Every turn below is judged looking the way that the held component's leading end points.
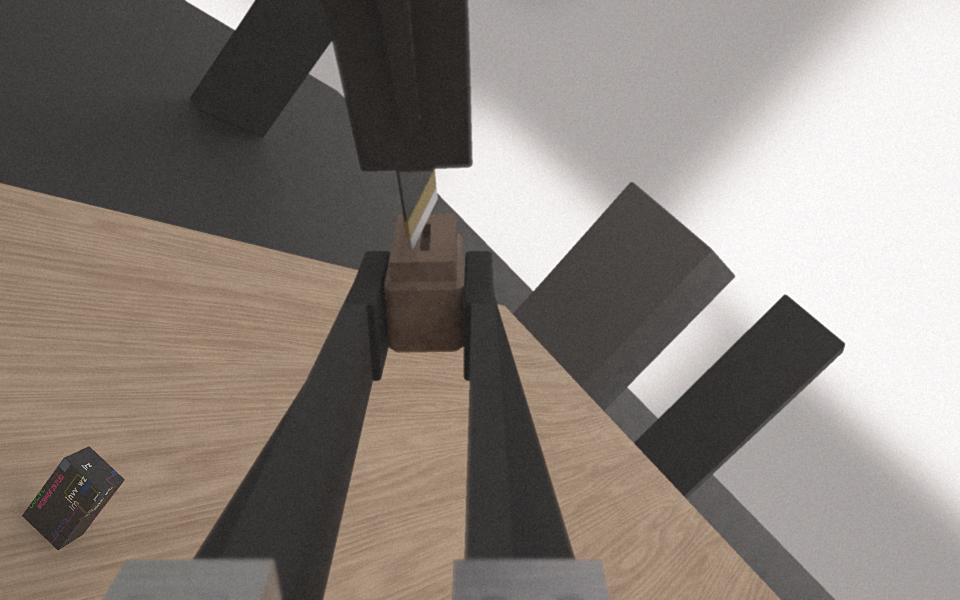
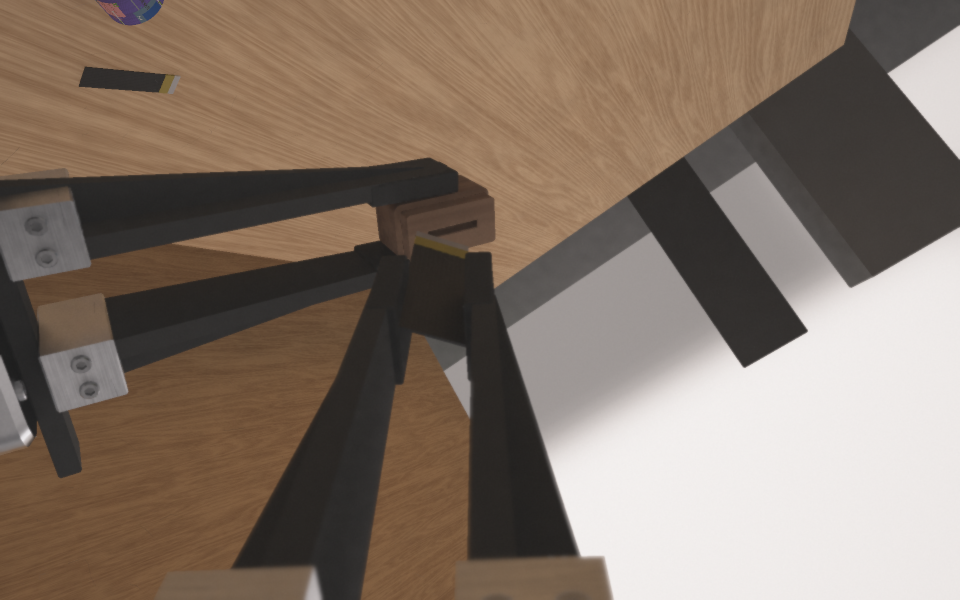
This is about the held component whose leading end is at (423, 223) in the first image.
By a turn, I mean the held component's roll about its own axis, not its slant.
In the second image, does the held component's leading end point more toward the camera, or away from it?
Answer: away

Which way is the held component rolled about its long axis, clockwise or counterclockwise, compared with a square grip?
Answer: clockwise
